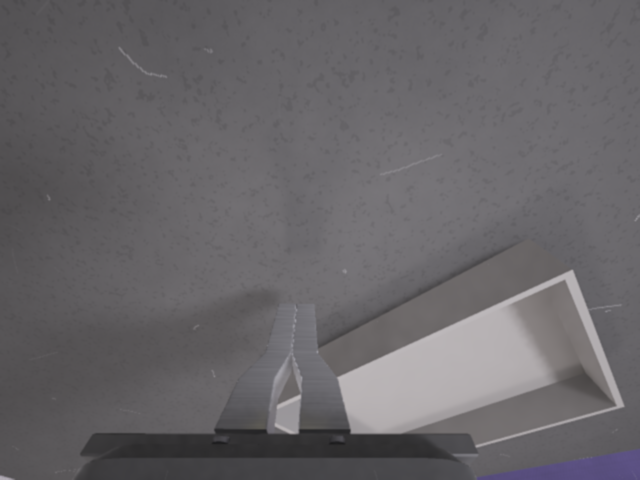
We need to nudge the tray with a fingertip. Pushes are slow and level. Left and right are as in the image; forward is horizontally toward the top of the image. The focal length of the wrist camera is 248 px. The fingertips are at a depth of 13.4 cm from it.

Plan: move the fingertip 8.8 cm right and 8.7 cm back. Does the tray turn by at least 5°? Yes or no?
No

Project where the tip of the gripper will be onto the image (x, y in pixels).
[423, 395]

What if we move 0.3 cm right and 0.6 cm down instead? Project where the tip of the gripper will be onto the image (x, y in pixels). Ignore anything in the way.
[302, 304]

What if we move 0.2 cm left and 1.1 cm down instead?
[294, 297]

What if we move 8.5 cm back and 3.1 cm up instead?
[299, 448]
